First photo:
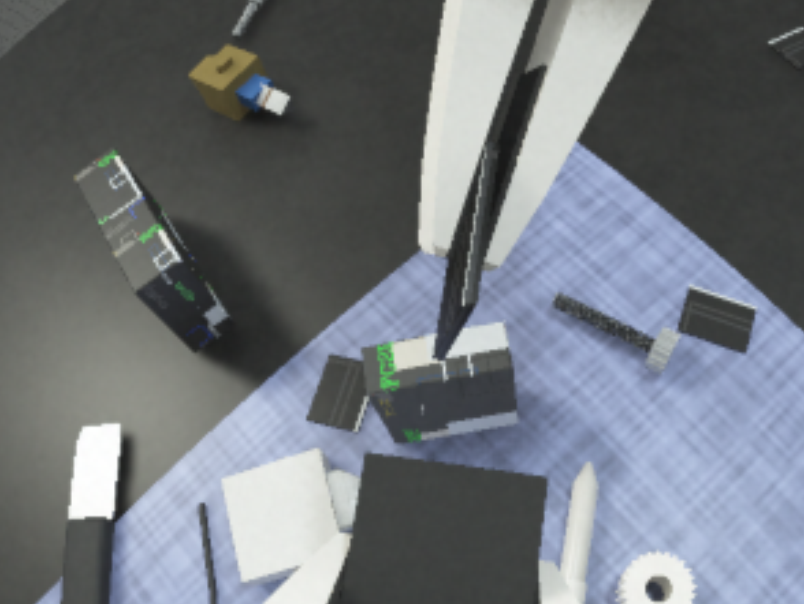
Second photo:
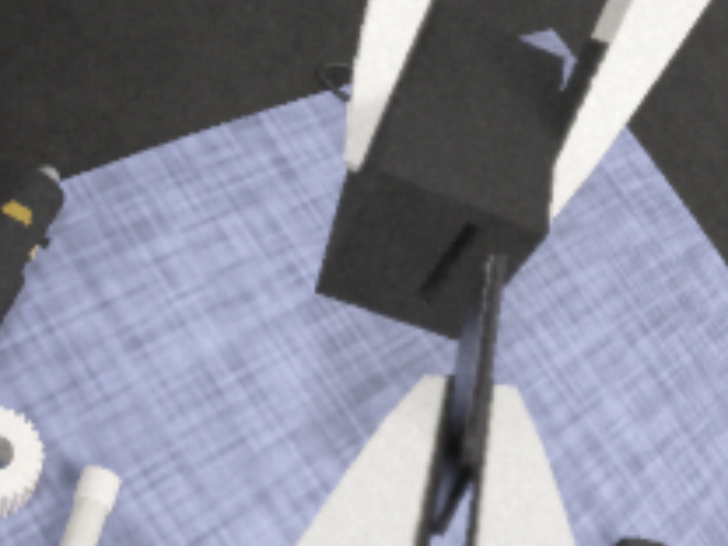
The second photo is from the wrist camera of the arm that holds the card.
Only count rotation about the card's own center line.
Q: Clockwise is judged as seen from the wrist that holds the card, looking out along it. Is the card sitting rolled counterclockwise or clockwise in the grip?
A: Clockwise
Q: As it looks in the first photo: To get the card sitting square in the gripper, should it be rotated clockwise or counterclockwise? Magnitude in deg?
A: Clockwise, 8°
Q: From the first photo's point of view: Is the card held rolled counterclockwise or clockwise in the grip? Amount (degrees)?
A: Counterclockwise, 8°
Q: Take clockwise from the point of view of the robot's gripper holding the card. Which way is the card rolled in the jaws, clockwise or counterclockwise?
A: Clockwise
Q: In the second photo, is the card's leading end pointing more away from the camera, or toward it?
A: Away
